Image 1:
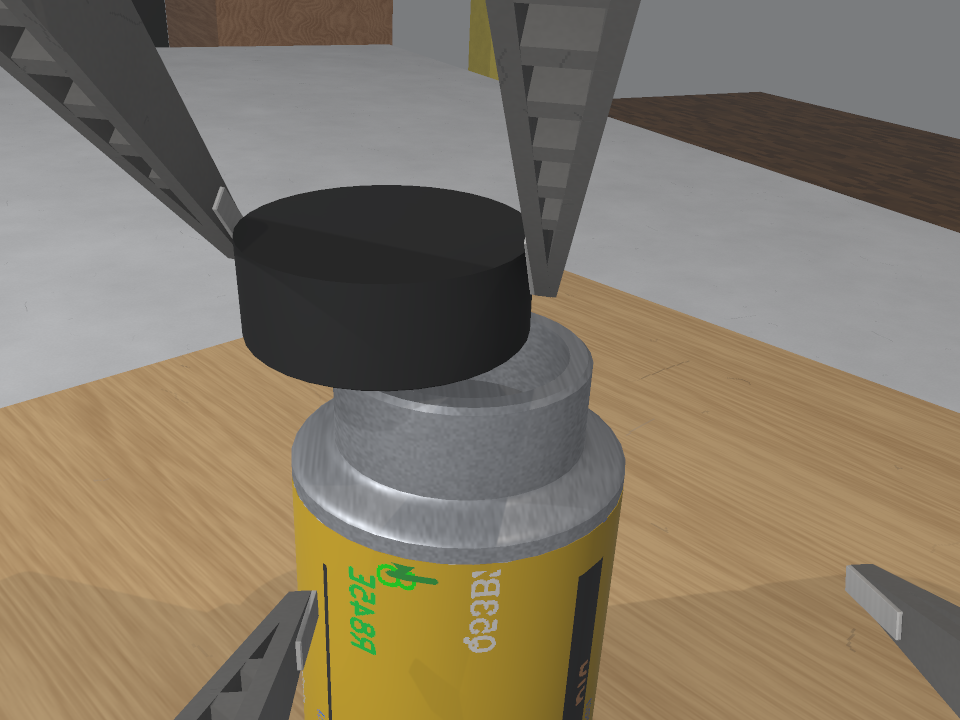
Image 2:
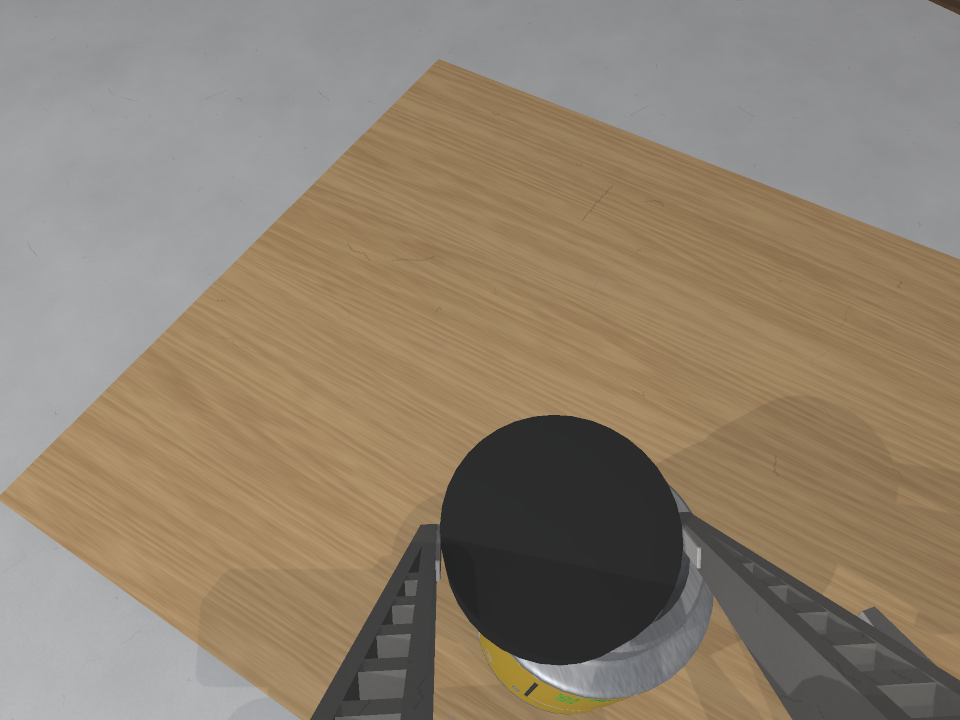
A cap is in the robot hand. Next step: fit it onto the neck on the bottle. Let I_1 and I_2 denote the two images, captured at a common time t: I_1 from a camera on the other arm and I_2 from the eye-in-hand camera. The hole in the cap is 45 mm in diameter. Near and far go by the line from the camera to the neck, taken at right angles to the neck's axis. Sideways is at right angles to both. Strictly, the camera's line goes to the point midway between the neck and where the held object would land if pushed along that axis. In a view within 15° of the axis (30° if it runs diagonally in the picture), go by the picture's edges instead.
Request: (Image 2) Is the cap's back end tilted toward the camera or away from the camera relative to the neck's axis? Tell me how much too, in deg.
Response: Toward, 2°
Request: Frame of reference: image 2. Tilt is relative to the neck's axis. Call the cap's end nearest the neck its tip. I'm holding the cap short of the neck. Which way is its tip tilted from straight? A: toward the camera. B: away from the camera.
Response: B
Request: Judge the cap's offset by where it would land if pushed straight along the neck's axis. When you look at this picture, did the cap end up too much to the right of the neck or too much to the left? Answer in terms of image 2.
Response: left
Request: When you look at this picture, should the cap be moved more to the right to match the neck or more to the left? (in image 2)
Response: right
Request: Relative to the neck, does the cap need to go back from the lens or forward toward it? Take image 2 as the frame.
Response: Back from the lens, 8 mm.
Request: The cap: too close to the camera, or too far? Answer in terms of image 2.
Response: Too close
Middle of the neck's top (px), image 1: (463, 347)
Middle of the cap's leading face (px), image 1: (388, 323)
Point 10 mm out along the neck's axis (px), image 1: (465, 293)
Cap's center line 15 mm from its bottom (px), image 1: (386, 240)
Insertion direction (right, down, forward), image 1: [-0.05, 0.90, 0.43]
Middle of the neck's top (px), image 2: (609, 546)
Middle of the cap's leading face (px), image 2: (552, 546)
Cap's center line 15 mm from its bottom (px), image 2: (559, 528)
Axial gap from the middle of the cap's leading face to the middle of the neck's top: 3 mm
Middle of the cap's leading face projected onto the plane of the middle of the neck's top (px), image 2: (551, 549)
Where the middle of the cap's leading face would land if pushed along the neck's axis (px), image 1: (388, 337)
